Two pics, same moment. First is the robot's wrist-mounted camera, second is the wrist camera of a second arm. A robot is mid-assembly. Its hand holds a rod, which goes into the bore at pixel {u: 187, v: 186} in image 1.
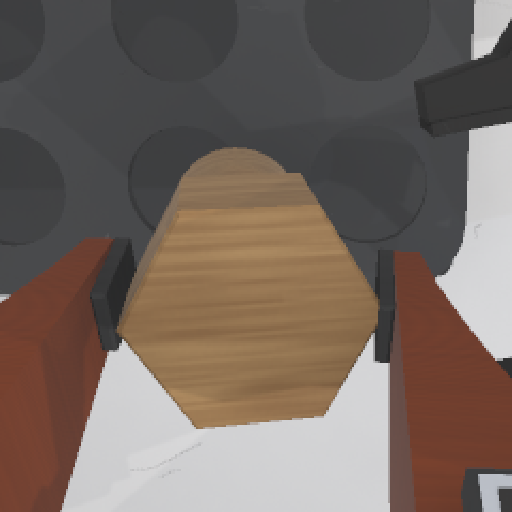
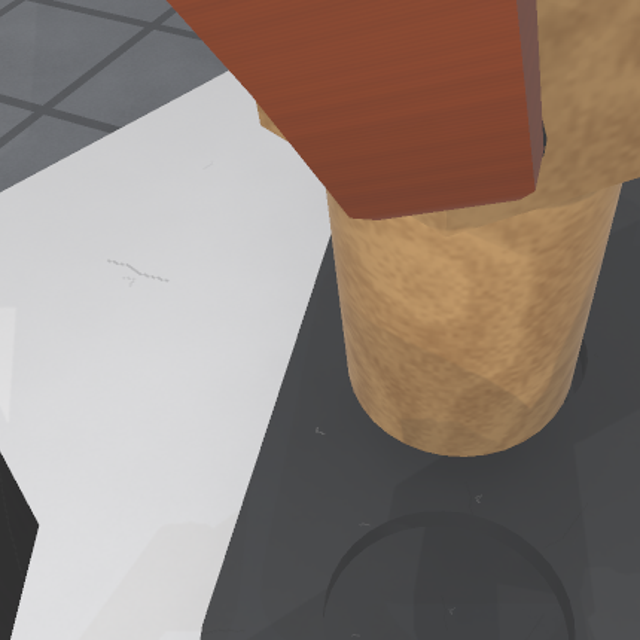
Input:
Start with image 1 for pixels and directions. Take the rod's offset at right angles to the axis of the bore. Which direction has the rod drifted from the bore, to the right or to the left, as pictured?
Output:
It has drifted to the right.
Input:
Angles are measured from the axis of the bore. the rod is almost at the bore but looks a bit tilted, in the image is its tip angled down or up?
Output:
its tip is angled up.
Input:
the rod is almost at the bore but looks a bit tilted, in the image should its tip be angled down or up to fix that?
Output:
its tip should be angled down.
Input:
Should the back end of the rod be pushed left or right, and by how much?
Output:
Left, 10.6°
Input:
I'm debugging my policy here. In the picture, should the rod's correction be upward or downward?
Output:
Upward
